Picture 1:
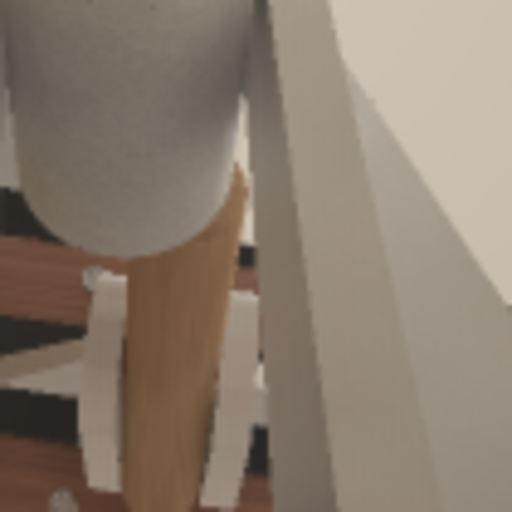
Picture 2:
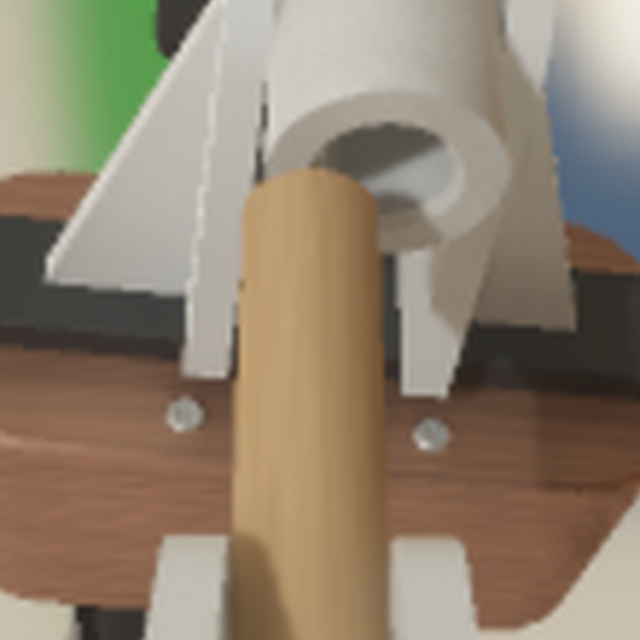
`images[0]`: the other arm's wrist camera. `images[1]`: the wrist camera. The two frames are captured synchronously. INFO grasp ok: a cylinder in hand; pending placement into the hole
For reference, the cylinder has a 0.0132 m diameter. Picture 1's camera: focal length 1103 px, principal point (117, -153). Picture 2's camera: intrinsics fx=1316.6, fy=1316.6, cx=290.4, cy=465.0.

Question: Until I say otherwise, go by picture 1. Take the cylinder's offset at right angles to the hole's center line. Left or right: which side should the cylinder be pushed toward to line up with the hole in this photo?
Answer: left
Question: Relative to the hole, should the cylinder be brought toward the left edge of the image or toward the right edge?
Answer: It should be brought toward the left edge.
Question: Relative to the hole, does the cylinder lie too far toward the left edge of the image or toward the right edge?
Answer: It lies too far toward the right edge.
